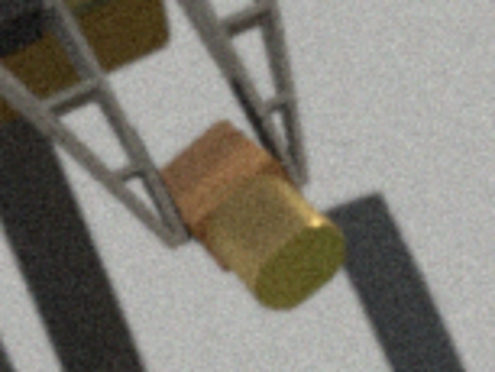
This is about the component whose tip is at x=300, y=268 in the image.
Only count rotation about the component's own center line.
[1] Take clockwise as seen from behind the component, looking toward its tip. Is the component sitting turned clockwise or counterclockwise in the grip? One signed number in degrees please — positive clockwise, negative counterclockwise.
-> 18
